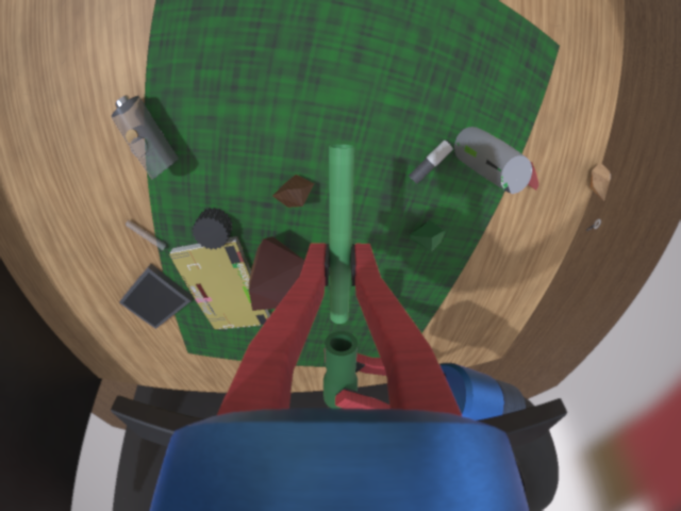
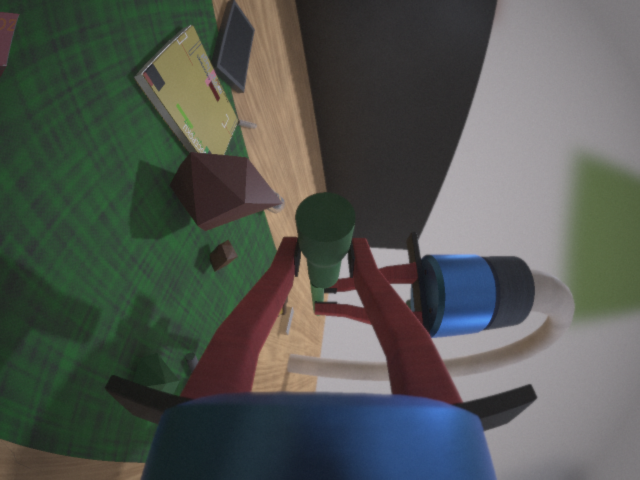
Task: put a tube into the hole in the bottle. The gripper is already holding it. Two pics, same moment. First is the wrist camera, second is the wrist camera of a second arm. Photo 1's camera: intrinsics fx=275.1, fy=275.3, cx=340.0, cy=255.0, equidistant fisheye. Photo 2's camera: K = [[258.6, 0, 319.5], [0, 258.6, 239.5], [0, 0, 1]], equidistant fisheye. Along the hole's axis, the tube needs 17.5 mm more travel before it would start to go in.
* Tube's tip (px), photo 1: (339, 317)
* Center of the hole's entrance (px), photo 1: (341, 343)
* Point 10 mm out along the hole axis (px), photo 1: (341, 331)
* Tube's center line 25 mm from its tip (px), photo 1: (339, 282)
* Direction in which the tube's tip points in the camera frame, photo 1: [-0.01, 0.85, 0.53]
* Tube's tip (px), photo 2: (317, 281)
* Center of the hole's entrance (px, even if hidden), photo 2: (323, 273)
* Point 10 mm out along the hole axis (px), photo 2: (323, 279)
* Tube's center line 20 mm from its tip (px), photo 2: (317, 289)
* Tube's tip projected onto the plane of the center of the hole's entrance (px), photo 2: (316, 271)
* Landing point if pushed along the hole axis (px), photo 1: (339, 337)
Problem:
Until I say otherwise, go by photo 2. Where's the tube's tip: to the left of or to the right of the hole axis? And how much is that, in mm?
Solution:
4 mm left
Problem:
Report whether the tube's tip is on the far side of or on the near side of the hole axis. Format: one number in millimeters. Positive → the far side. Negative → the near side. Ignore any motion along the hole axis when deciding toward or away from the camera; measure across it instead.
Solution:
1
